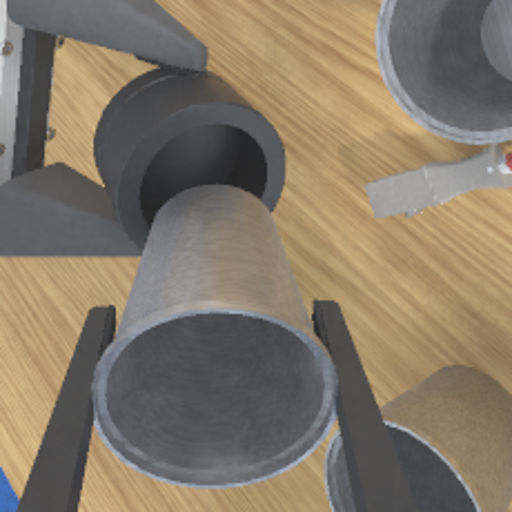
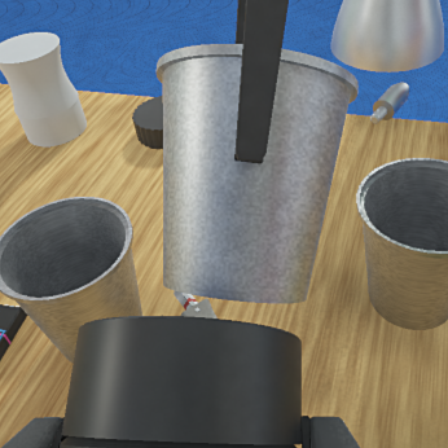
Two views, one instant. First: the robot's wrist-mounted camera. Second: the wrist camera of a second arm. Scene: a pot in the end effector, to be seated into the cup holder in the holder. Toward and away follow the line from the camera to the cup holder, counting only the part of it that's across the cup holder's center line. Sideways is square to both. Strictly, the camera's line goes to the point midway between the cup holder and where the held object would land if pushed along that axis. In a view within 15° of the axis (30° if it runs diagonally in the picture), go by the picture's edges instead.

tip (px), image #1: (213, 238)
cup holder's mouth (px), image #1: (206, 186)
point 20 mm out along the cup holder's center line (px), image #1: (235, 227)
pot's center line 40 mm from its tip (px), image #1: (215, 368)
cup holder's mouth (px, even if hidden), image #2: (191, 337)
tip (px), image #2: (234, 291)
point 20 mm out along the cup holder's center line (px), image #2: (198, 249)
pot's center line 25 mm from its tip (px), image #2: (246, 180)
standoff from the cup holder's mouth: 1.03 cm
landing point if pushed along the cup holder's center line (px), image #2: (232, 337)
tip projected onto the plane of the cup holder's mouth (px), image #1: (200, 216)
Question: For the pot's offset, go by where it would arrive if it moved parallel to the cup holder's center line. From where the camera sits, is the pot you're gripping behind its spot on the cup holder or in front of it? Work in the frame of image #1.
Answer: Behind
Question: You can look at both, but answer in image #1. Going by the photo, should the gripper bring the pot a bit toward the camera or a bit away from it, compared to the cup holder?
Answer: A bit toward the camera, 7.0 mm.
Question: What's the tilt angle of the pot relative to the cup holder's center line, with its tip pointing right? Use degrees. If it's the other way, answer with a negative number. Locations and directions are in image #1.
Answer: 19
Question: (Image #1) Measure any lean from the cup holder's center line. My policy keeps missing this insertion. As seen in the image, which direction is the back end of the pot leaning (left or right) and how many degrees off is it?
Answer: Left, 19 degrees
